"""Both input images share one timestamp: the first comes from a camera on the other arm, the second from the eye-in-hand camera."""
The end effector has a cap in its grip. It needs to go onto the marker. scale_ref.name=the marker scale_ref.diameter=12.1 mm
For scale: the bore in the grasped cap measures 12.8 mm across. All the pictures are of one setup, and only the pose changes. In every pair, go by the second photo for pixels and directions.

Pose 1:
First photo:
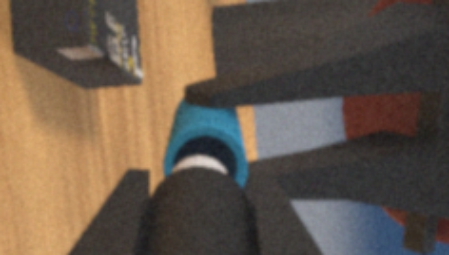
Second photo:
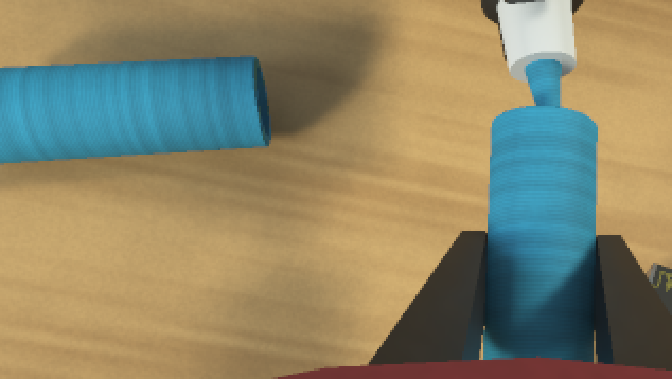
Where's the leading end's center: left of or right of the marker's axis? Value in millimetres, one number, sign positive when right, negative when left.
-1.0
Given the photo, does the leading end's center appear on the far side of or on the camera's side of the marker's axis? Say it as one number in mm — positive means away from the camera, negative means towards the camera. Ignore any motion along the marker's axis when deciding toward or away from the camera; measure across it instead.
-1.1
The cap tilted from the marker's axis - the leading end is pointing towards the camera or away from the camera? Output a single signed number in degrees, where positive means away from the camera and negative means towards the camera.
1
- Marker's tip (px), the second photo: (548, 110)

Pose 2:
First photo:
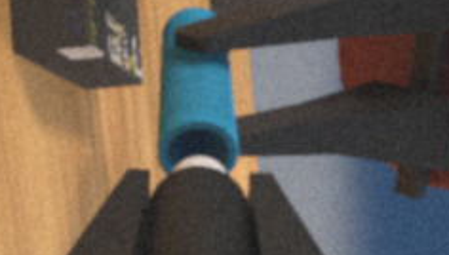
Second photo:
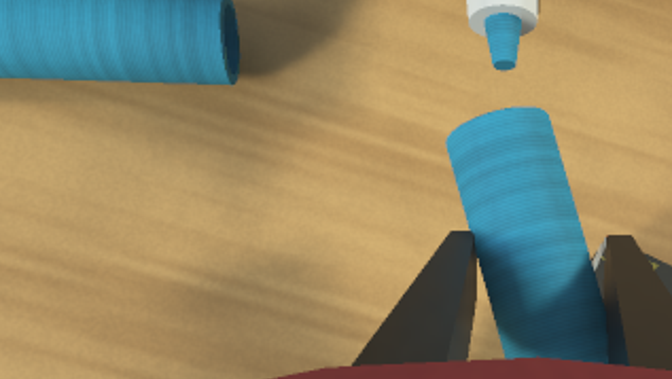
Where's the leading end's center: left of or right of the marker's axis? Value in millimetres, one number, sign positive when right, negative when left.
-1.5
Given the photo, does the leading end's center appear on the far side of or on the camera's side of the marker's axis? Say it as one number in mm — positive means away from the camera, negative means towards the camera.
0.5
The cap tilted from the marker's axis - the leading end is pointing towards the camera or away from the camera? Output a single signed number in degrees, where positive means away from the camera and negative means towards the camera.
-2
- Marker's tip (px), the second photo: (504, 65)

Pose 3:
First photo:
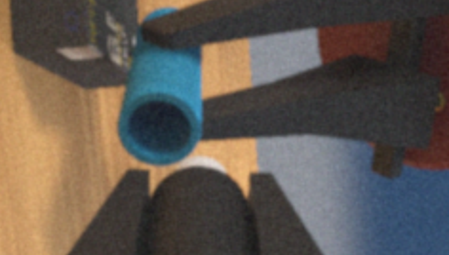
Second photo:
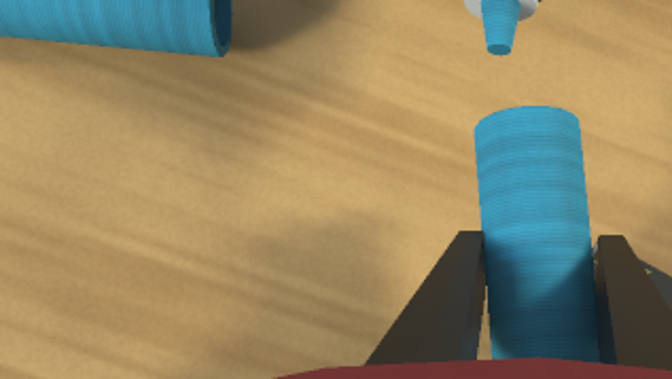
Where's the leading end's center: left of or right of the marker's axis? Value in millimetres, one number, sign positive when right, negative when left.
4.6
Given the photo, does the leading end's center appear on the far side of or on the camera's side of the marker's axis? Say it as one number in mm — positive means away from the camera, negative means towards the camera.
8.1
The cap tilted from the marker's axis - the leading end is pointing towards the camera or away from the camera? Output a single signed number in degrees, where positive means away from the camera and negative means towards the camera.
0
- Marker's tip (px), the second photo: (499, 49)
